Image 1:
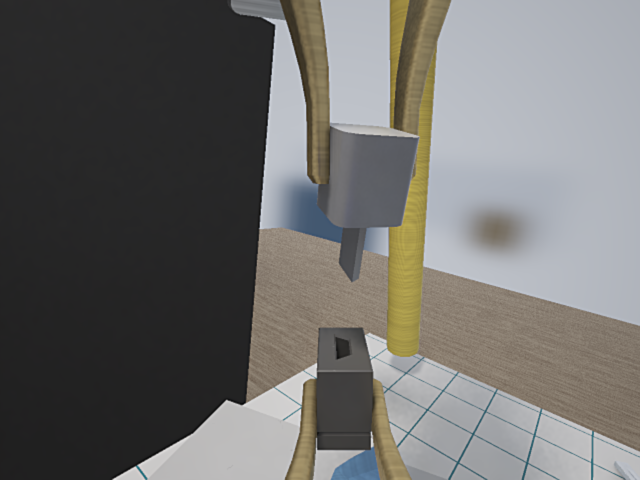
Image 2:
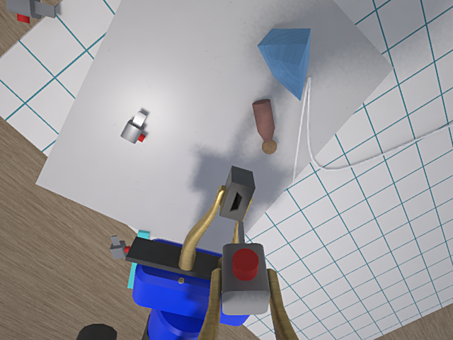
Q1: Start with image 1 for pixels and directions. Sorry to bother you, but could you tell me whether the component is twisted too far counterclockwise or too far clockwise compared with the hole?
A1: Counterclockwise
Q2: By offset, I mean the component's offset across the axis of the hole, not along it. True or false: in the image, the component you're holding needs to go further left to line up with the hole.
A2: True
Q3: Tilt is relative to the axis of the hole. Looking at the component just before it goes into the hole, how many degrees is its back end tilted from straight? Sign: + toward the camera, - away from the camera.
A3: +12°
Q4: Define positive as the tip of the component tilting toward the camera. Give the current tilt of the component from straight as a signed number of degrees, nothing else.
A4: -12
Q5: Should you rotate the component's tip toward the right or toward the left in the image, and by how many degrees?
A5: Toward the right, 6°
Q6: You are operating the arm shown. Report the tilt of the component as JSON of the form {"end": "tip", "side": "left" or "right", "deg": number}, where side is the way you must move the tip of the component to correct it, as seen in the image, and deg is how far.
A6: {"end": "tip", "side": "right", "deg": 6}
